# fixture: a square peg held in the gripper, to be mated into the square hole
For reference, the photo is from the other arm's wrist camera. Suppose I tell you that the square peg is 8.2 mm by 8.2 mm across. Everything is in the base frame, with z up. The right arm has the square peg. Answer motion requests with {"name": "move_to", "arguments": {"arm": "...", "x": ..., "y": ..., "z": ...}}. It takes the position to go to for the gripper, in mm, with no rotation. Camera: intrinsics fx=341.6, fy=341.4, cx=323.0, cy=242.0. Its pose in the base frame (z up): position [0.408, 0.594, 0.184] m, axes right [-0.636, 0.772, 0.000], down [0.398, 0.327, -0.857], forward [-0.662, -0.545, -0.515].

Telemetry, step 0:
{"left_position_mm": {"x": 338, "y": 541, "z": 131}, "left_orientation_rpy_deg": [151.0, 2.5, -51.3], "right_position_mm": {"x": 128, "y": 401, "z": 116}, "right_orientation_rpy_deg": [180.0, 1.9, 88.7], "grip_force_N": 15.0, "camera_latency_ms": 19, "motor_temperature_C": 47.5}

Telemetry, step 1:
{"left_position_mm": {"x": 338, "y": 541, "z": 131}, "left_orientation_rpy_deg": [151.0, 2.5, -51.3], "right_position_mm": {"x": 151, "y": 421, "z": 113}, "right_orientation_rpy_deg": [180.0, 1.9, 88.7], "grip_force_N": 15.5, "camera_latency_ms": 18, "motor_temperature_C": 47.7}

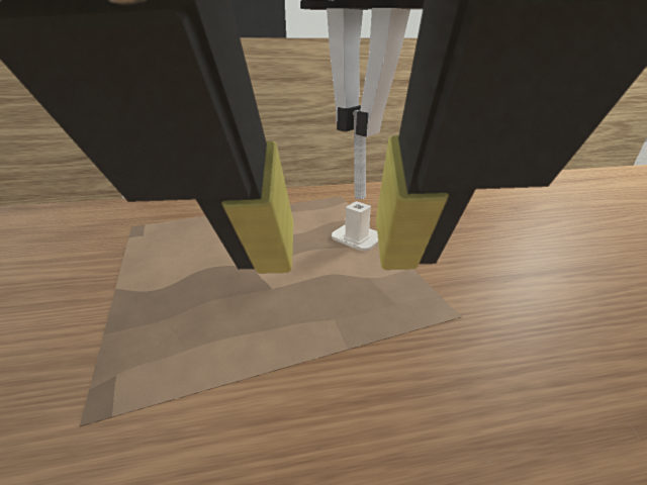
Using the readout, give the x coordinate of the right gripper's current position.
151 mm

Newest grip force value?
15.5 N
